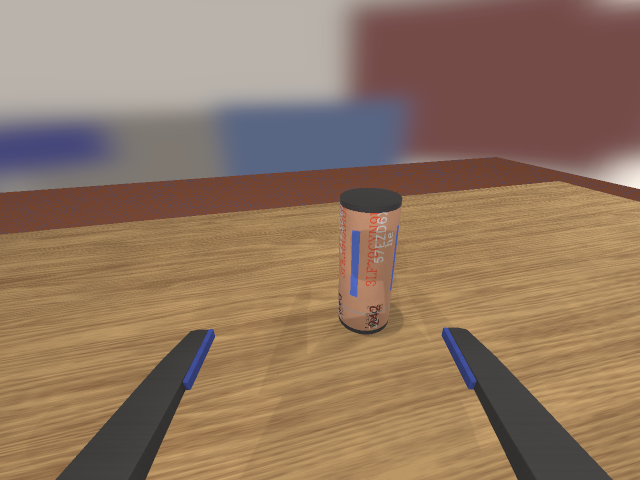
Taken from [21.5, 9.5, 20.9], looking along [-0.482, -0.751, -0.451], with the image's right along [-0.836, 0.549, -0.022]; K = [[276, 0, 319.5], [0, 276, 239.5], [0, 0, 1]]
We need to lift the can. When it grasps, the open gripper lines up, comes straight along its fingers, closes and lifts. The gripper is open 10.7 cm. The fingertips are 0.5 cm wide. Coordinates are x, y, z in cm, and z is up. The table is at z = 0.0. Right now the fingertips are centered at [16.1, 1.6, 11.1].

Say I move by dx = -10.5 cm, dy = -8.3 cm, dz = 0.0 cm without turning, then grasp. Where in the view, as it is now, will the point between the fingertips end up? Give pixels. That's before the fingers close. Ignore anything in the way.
[372, 223]

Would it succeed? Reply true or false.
true
